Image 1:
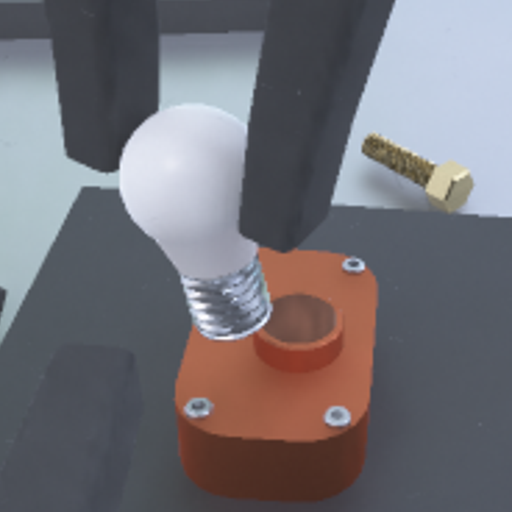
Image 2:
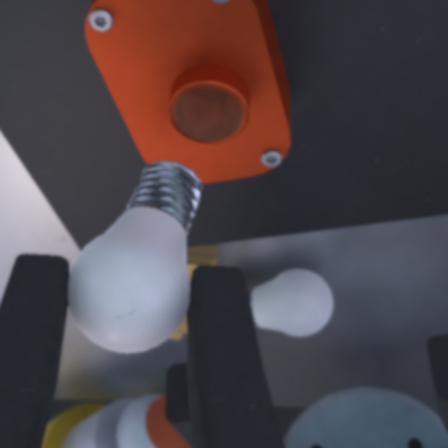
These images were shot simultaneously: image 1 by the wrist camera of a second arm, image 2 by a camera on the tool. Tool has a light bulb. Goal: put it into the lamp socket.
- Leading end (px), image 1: [234, 318]
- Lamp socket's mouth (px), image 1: [298, 318]
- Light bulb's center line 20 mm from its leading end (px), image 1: [208, 224]
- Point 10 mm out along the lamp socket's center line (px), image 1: [299, 277]
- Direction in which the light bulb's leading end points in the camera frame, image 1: [0.11, 0.80, 0.59]
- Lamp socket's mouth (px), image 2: [208, 115]
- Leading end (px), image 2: [173, 181]
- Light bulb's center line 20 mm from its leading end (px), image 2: [144, 252]
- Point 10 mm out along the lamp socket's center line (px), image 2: [204, 147]
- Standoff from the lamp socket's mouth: 7.7 mm
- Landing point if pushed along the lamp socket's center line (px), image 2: [176, 156]
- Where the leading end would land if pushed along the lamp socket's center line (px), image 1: [235, 350]

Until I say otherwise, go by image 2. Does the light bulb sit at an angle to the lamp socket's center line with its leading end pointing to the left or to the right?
Right

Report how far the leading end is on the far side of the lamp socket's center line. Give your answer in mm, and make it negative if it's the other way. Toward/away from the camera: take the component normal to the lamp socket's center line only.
13.3

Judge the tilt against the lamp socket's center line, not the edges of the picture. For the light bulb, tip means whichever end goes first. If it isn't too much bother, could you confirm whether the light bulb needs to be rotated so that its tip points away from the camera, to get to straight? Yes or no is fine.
Yes
